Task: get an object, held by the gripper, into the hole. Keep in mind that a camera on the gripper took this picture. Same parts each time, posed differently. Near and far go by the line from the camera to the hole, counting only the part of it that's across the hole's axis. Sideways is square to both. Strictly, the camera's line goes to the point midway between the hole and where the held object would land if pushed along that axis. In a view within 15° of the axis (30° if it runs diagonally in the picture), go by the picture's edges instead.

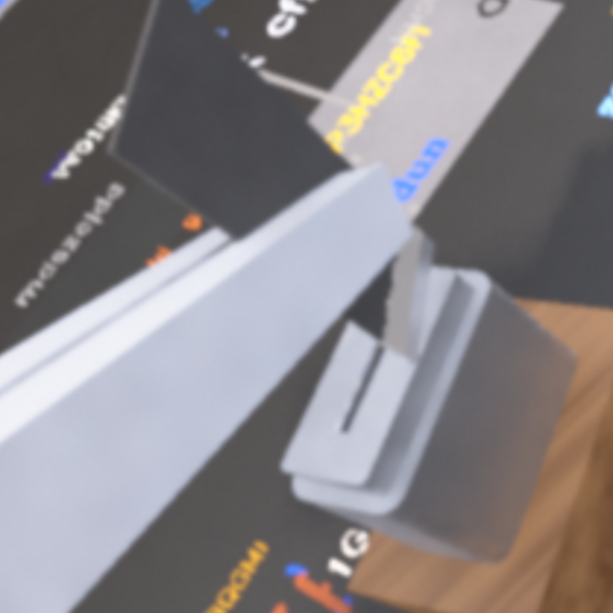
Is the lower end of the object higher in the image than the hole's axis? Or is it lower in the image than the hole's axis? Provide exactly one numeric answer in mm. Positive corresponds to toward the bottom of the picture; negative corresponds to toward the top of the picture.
-9.3
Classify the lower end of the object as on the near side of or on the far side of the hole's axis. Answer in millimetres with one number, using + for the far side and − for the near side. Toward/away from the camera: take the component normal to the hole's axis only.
-1.8
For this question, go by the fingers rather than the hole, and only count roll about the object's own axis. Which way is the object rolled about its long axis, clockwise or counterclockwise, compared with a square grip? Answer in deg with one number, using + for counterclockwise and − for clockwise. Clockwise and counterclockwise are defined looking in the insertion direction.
-7
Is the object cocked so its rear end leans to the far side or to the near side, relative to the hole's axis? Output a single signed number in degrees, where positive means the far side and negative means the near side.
-14
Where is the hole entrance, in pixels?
x=371, y=366

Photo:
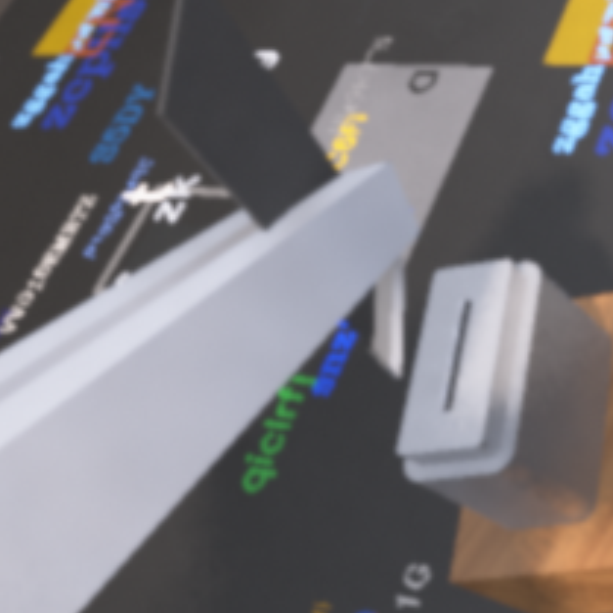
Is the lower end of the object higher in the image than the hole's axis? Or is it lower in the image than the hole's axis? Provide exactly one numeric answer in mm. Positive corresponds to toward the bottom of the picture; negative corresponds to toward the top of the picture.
+0.6
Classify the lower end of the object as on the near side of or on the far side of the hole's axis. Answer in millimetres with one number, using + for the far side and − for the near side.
-5.4
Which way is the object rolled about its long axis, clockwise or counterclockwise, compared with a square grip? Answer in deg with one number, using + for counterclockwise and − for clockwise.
+2
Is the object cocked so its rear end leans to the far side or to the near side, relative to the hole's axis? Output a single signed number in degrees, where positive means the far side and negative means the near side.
-15
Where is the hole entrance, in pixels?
x=456, y=353

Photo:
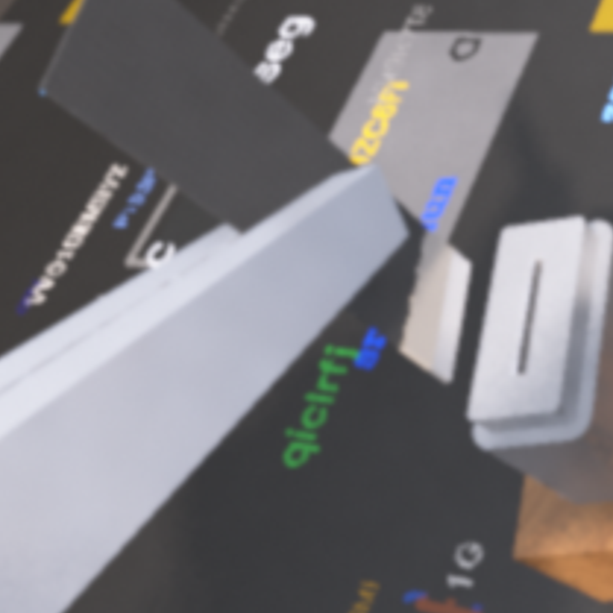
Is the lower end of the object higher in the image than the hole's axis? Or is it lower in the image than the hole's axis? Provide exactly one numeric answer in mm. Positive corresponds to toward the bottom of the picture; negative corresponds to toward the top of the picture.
+6.0
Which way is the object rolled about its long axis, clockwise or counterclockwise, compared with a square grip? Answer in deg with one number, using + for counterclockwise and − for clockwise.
-4
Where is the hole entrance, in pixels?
x=528, y=314

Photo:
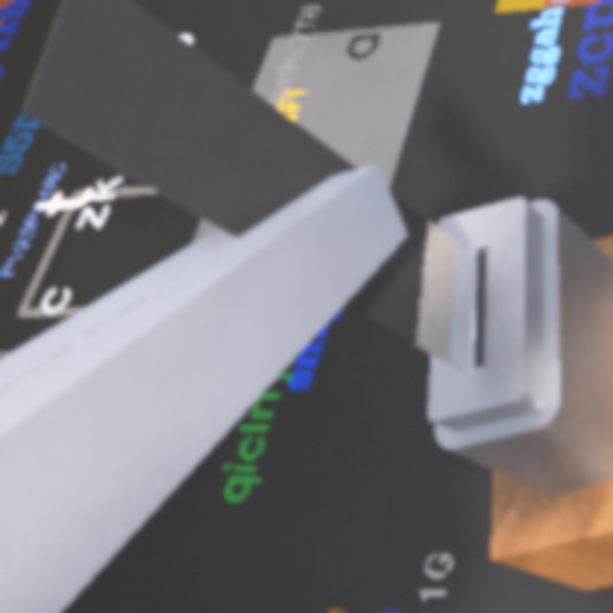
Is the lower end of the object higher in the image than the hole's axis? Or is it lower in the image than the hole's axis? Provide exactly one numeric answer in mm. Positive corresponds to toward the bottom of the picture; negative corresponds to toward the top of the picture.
+1.4
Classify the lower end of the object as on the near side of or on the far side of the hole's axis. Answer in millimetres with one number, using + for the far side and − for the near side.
-1.3
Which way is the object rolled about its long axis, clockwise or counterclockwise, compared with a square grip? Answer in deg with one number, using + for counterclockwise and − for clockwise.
0
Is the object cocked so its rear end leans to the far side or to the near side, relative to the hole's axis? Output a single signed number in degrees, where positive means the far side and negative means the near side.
+4
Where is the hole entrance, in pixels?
x=479, y=303

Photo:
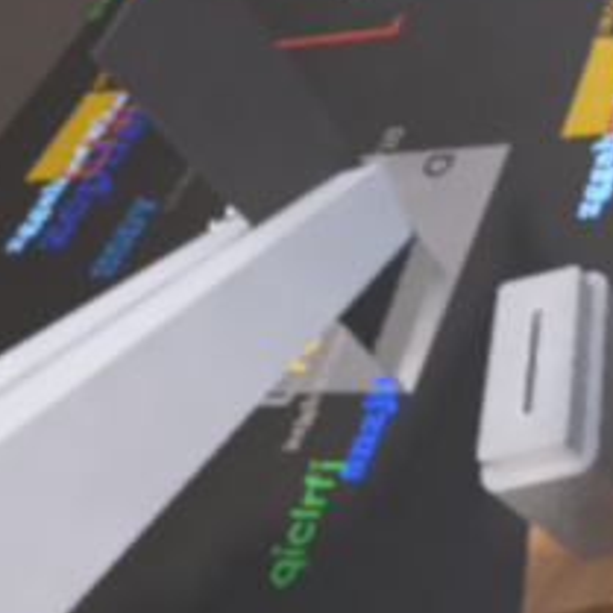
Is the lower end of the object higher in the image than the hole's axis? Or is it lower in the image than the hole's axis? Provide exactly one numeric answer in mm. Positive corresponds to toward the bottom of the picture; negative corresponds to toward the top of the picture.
+6.5
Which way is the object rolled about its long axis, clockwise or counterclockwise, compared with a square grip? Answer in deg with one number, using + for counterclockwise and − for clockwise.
-11
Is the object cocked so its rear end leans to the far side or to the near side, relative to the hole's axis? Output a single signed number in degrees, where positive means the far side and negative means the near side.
-8
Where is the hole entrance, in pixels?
x=531, y=358

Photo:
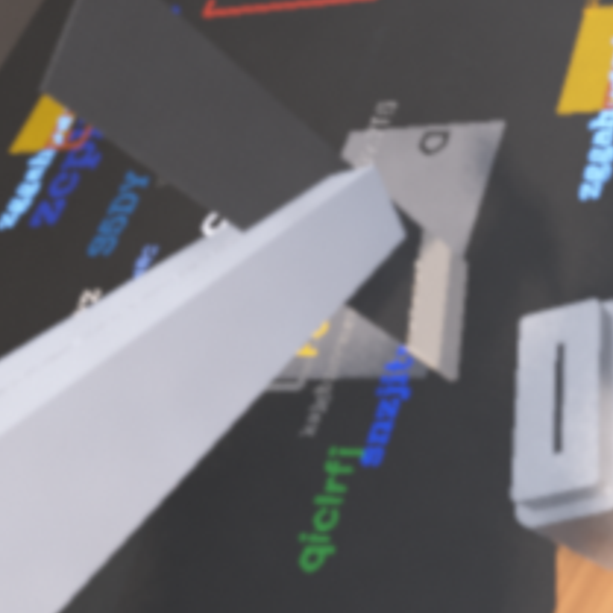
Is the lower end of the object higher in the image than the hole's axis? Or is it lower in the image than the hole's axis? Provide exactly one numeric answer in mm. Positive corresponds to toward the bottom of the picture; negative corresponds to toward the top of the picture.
+0.1
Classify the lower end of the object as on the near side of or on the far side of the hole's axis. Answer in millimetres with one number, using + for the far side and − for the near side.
-0.1
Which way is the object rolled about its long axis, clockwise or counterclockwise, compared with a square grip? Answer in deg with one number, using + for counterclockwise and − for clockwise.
0
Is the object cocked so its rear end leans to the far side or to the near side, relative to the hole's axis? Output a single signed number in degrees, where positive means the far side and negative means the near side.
0
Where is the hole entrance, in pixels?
x=557, y=395

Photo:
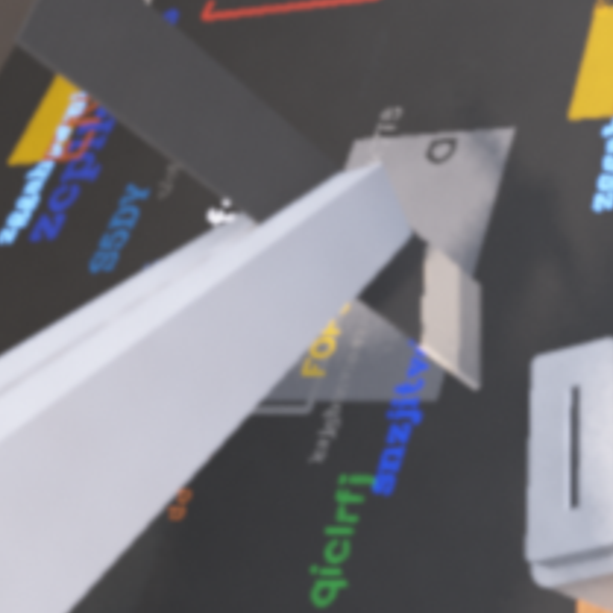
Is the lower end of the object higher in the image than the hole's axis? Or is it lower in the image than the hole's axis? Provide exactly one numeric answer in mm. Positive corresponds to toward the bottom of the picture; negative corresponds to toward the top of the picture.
-4.5
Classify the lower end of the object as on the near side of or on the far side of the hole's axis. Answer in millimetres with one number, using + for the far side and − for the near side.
+5.7
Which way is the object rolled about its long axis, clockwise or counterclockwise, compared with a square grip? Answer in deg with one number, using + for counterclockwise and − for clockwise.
+10
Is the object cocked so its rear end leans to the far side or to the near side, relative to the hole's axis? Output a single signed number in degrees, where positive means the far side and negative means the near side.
+11
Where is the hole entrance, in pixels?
x=573, y=444

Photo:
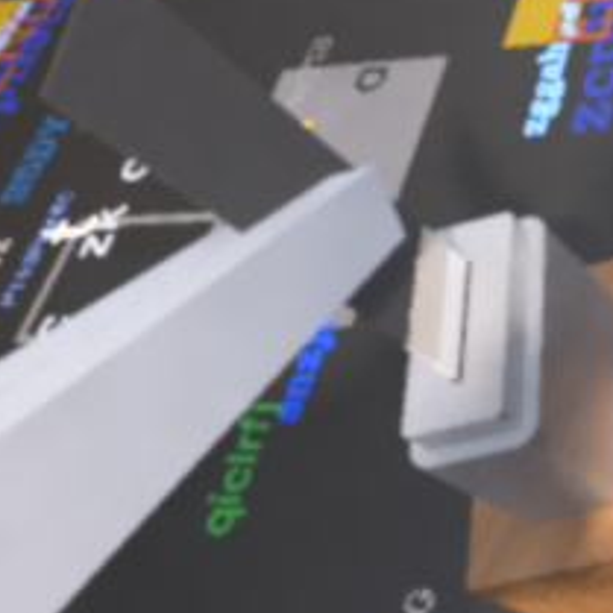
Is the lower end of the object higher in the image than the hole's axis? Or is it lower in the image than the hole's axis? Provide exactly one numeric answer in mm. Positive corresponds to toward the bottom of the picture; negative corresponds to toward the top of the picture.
0.0
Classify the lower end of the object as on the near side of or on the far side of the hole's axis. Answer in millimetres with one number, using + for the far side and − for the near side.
0.0
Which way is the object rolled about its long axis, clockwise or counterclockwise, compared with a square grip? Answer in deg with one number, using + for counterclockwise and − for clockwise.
0
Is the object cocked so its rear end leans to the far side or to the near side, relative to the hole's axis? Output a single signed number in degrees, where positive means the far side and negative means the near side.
0
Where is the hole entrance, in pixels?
x=460, y=318
